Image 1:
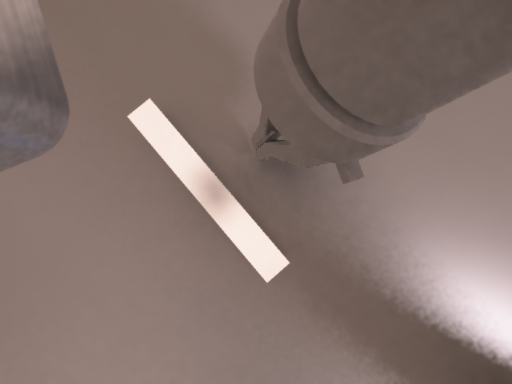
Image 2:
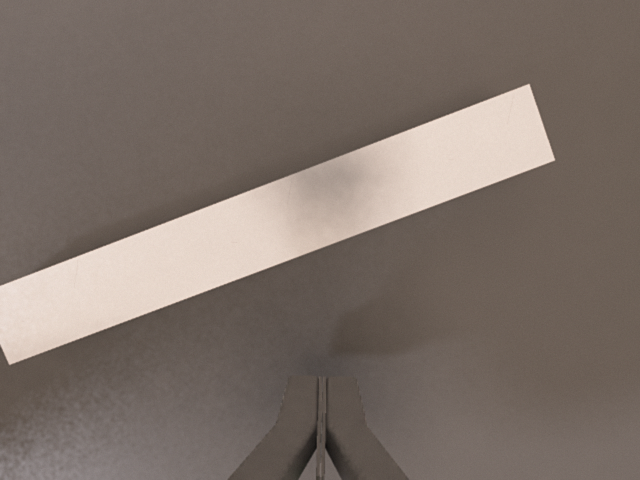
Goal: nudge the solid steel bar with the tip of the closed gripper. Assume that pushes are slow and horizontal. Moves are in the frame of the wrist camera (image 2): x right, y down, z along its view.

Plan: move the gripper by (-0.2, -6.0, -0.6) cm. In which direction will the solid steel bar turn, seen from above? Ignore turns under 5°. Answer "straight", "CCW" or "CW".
CCW

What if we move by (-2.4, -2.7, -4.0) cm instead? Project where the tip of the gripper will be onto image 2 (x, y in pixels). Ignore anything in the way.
(202, 305)
